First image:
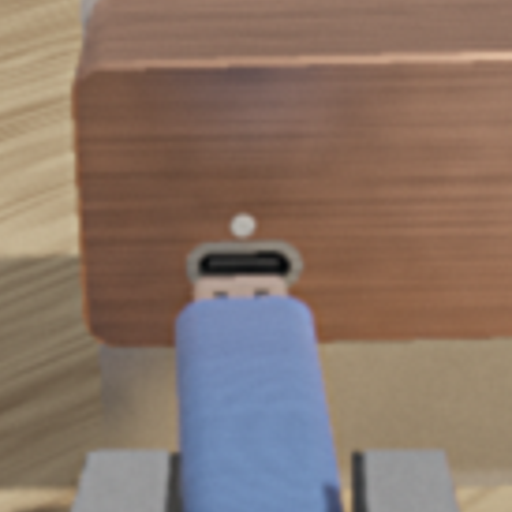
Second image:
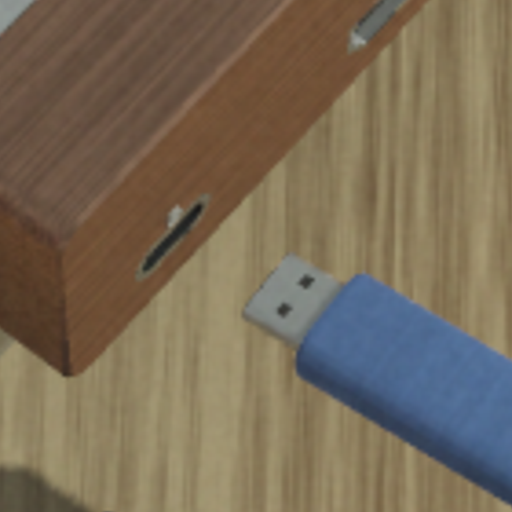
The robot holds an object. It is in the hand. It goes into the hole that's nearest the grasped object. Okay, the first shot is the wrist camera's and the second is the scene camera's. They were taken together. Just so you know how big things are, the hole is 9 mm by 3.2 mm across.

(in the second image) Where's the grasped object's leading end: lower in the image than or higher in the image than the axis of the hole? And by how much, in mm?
higher, 1.6 mm
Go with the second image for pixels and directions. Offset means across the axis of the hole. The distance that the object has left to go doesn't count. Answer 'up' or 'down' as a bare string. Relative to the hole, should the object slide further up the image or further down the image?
down
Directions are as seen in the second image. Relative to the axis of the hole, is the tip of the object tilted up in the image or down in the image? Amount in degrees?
down, 5°
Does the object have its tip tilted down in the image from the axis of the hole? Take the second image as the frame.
yes
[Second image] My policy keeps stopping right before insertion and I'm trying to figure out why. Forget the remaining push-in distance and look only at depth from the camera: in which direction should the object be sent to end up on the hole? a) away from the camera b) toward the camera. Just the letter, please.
a
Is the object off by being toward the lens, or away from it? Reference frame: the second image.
Toward the lens, 4.1 mm.
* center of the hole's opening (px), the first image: (244, 266)
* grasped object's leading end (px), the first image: (239, 288)
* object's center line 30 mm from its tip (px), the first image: (259, 483)
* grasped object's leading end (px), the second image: (265, 284)
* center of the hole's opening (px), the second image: (172, 236)
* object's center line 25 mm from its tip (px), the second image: (489, 419)
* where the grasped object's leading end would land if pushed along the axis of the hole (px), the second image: (171, 215)
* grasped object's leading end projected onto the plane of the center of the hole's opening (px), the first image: (242, 225)
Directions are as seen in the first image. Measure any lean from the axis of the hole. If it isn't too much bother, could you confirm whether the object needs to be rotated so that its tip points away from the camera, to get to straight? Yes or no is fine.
No
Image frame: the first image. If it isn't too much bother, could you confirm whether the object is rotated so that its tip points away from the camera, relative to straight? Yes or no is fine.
Yes
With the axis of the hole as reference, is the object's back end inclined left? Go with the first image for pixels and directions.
no
